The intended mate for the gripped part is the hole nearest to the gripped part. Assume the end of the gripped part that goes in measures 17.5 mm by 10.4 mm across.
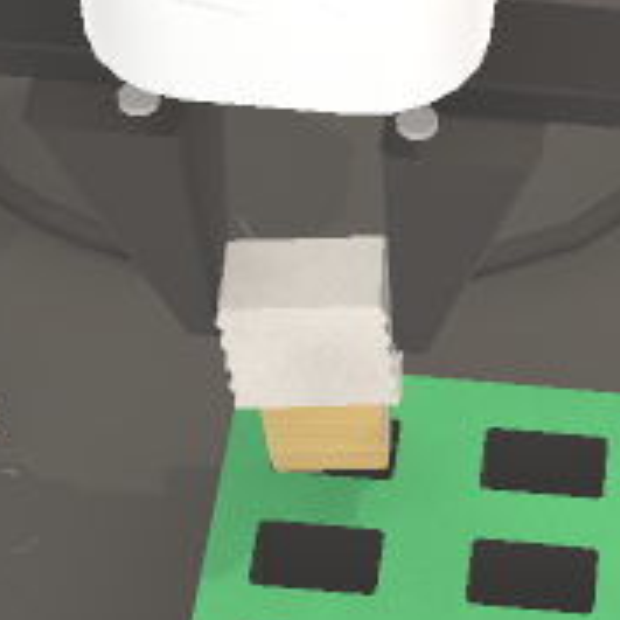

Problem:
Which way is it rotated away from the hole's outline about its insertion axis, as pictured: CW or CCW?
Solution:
CCW
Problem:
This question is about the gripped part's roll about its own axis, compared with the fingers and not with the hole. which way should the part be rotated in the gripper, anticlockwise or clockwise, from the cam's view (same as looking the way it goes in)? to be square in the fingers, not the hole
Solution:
clockwise
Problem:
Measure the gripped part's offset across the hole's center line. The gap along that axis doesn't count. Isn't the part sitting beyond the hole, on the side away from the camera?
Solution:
No
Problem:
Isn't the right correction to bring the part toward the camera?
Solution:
No
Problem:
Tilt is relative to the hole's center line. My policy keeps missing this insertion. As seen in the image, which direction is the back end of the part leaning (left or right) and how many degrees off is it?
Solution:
Left, 5 degrees
